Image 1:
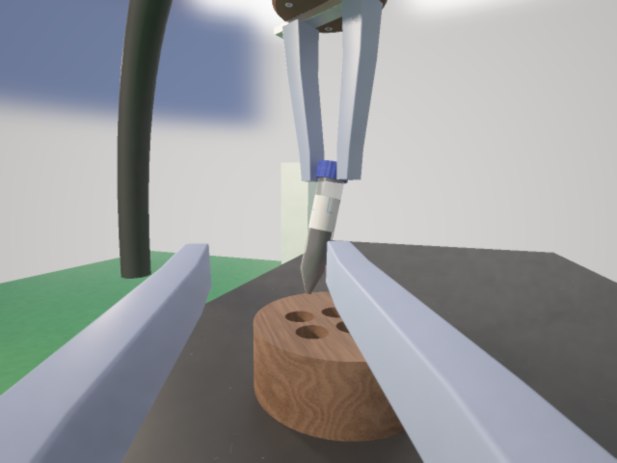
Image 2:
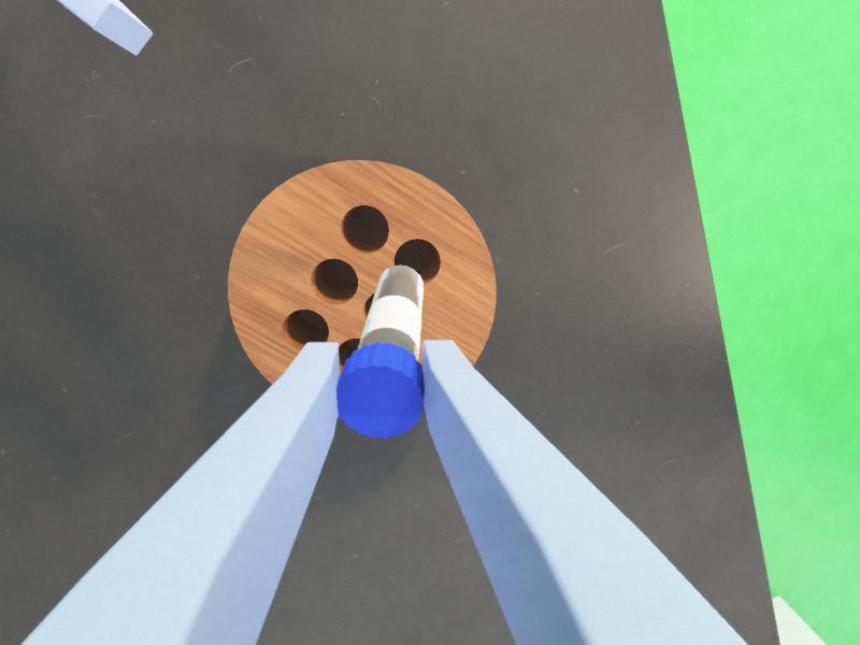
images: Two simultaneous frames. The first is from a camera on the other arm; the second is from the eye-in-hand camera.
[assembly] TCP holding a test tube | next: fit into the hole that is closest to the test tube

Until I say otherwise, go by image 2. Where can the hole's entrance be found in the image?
[417, 262]
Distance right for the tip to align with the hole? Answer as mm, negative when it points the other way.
7.0
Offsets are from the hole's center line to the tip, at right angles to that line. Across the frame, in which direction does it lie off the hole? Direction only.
left
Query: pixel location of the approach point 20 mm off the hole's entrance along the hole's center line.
[419, 269]
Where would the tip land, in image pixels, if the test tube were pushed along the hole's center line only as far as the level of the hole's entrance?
[402, 265]
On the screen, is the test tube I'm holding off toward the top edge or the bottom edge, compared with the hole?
bottom
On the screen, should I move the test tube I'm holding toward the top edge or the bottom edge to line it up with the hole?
top
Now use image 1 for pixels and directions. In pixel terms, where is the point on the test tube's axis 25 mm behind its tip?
[315, 259]
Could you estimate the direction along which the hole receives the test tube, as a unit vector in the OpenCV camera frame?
[-0.01, 0.99, 0.12]
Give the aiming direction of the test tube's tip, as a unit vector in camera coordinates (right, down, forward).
[-0.20, 0.98, 0.03]
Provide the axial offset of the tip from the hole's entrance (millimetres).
18.7
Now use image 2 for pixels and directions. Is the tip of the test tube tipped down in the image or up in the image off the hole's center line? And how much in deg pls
11 degrees up
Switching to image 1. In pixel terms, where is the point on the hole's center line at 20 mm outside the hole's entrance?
[299, 290]
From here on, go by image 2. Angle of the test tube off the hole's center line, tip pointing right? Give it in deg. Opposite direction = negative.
5
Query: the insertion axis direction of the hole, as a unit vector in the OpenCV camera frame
[-0.08, -0.28, 0.95]
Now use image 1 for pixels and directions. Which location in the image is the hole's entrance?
[299, 316]
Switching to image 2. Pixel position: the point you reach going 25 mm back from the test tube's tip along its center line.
[399, 294]
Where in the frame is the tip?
[403, 272]
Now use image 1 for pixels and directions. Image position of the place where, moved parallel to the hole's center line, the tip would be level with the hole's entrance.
[308, 318]
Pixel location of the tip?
[308, 293]
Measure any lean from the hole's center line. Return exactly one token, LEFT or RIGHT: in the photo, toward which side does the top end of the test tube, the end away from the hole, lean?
RIGHT
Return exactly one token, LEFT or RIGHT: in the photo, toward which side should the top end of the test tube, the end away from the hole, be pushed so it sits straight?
LEFT
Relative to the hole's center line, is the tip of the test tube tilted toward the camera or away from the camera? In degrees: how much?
5 degrees toward
